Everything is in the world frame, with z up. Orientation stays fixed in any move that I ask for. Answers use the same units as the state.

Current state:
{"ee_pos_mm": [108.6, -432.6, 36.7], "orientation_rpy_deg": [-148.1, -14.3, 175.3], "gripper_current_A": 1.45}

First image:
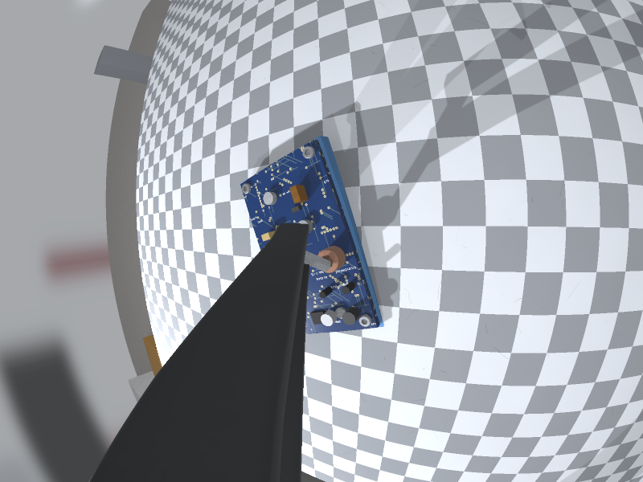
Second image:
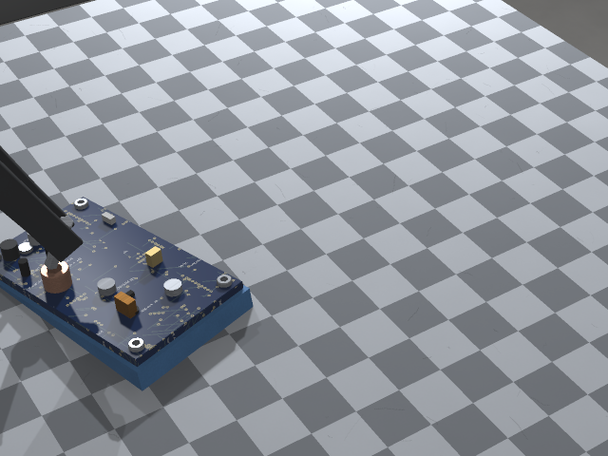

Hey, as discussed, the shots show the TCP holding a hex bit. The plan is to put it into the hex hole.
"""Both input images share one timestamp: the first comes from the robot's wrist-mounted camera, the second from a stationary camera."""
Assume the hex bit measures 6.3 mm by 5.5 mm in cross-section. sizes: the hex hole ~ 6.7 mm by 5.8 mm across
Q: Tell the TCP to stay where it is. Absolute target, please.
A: [108.6, -432.6, 36.7]
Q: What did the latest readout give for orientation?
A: [-148.1, -14.3, 175.3]
